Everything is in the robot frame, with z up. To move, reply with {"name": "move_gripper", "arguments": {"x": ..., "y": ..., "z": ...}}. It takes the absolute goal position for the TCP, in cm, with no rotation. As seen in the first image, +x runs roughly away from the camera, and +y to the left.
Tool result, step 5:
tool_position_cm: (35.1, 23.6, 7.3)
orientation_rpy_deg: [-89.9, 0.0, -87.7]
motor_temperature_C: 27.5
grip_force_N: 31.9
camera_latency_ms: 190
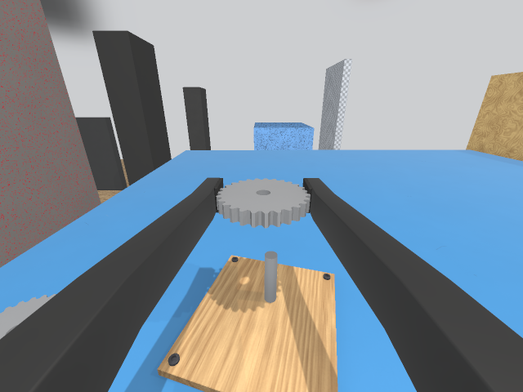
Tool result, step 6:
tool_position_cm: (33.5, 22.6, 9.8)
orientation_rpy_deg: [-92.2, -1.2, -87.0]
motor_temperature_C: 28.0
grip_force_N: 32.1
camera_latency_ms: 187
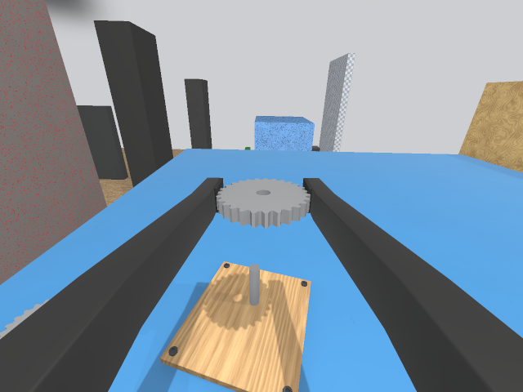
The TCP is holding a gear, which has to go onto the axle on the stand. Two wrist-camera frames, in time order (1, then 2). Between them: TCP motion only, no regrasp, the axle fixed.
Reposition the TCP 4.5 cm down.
{"name": "move_gripper", "arguments": {"x": 33.5, "y": 22.6, "z": 5.3}}
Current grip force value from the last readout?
32.1 N
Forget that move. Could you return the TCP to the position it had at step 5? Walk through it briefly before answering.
Now at (33.5, 22.6, 9.8)
Move by (1.6, 1.0, -2.5)
x: 33.5 + 1.6 = 35.1
y: 22.6 + 1.0 = 23.6
z: 9.8 - 2.5 = 7.3
Final answer: {"name": "move_gripper", "arguments": {"x": 35.1, "y": 23.6, "z": 7.3}}
